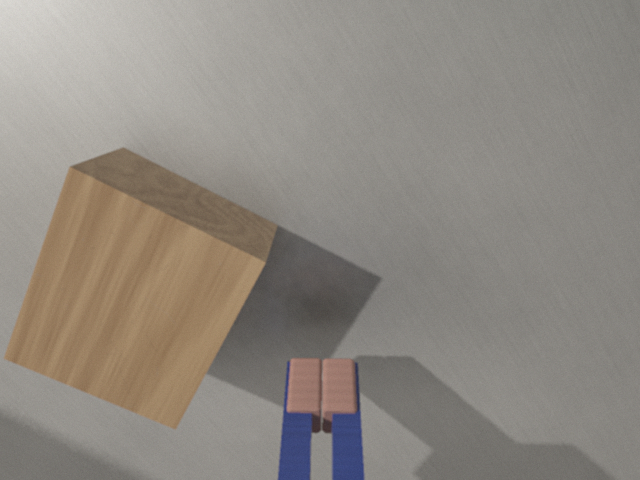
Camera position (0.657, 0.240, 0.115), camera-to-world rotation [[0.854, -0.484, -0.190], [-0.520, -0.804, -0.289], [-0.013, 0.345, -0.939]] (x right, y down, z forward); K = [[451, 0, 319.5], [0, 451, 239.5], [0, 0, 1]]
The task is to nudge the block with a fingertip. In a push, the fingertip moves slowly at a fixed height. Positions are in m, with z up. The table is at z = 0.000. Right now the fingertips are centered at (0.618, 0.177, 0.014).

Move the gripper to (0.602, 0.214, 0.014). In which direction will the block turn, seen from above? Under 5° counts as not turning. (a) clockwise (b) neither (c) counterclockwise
c

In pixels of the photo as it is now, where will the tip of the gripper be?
(194, 291)

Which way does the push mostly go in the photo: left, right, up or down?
left

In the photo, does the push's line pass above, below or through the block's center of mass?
Above it

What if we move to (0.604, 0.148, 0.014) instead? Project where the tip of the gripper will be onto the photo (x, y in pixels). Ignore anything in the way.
(333, 464)

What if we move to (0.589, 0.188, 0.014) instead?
(212, 387)

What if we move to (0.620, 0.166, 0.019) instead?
(351, 407)

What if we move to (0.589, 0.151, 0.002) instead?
(287, 445)
